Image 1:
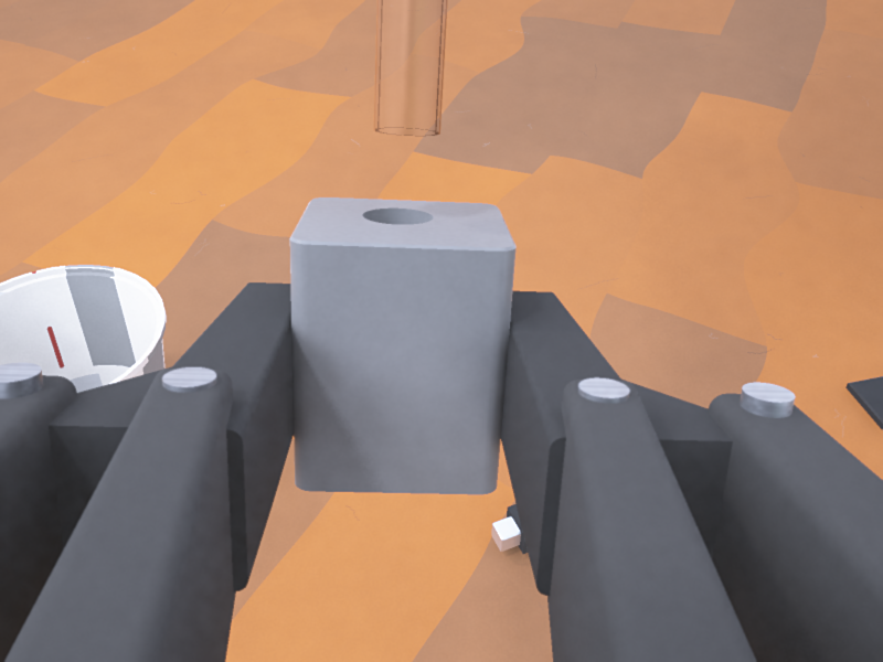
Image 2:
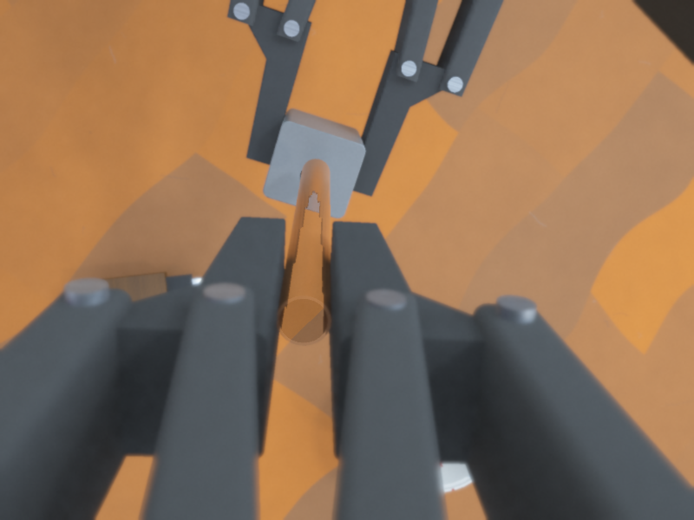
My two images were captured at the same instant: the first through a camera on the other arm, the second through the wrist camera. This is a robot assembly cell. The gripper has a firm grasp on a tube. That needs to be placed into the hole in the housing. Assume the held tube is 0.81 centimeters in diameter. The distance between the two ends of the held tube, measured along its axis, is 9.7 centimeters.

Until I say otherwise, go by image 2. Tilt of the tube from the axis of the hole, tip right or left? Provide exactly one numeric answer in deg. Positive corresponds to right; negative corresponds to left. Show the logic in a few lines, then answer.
Tip at (315, 172)
50 mm back along its center line: (311, 225)
If it were straight, that would be at (315, 222)
The difference has a component of 3.7 px left
At about 4.68 px/mm, that's 3.7 / 4.68 = 0.8 mm
Its back end leans asin(0.8 / 50) = 1° that way, so its tip points right
So: +1
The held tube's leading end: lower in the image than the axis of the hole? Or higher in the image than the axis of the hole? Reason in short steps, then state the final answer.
Tip at (315, 172), hole at (314, 178)
Gap along the axis ≈ 11.4 mm
Pushed straight in, it lands at (316, 164)
Its miss has a component of 13.8 px up in the image
Scale that way ≈ 3.24 px/mm
Offset = 13.8 / 3.24 = 4.3 mm
So: higher
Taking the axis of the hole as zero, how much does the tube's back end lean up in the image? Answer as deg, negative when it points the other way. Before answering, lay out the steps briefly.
Tip at (315, 172)
50 mm back along its center line: (311, 225)
If it were straight, that would be at (315, 222)
The difference has a component of 2.8 px down in the image
At about 4.48 px/mm, that's 2.8 / 4.48 = 0.6 mm
Its back end leans asin(0.6 / 50) = 1° that way, so its tip points up in the image
So: -1
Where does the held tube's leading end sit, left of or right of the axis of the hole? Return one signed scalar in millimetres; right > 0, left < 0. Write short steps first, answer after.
Tip at (315, 172), hole at (314, 178)
Gap along the axis ≈ 11.4 mm
Pushed straight in, it lands at (316, 164)
Its miss has a component of 1.7 px right
Scale that way ≈ 3.29 px/mm
Offset = 1.7 / 3.29 = 0.5 mm
So: +0.5
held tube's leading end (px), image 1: (407, 131)
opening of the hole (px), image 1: (398, 216)
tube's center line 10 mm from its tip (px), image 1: (410, 44)
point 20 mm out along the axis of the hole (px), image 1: (402, 54)
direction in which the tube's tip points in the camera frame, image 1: [-0.06, 0.94, 0.34]
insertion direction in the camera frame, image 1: [-0.05, 0.93, 0.35]
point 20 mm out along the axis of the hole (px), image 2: (314, 194)
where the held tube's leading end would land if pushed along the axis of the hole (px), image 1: (404, 224)
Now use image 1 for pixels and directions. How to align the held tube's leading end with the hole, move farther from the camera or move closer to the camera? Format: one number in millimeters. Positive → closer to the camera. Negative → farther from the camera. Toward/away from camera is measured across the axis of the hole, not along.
-4.2
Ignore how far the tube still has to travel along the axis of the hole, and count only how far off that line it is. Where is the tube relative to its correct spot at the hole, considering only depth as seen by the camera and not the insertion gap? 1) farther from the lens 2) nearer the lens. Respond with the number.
2
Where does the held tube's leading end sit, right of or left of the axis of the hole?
right
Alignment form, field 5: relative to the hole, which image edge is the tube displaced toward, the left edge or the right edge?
Right edge
